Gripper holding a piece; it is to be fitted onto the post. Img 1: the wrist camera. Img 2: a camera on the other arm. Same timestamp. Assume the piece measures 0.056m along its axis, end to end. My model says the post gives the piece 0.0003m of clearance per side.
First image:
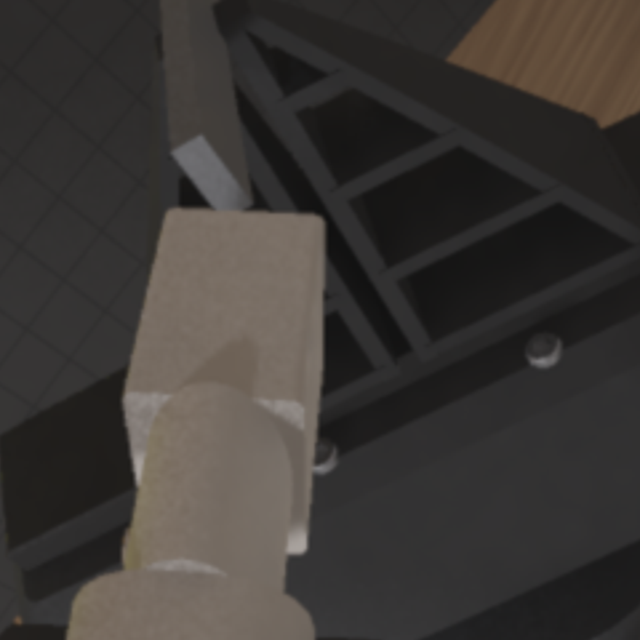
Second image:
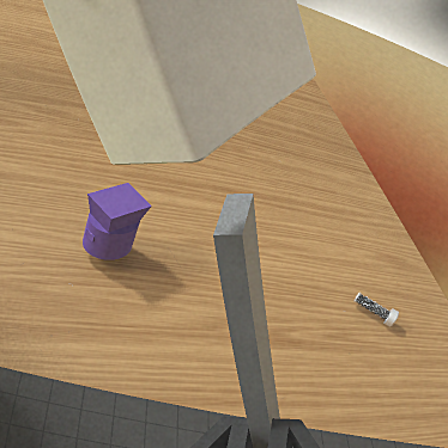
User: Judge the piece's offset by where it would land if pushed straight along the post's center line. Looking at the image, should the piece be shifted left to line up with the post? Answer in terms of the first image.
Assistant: Yes
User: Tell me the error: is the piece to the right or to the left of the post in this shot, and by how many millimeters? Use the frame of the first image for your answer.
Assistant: To the right, 1.6 millimeters
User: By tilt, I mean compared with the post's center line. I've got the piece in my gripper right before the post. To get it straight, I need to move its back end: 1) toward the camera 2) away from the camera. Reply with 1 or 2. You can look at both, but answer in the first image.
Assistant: 1
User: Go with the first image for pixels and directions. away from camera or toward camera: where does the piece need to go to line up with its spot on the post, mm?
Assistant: toward camera, 3.3 mm
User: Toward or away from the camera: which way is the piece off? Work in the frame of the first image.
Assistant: Away from the camera
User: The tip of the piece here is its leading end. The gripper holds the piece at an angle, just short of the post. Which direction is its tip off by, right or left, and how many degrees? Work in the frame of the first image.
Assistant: Right, 13 degrees
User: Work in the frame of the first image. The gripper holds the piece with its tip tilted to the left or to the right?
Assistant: The tip is tilted to the right.
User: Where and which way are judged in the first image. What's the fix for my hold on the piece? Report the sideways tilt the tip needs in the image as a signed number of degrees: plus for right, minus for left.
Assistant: -13°
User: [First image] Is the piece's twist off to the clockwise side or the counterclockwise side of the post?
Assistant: clockwise
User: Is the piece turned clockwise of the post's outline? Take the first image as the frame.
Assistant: Yes.
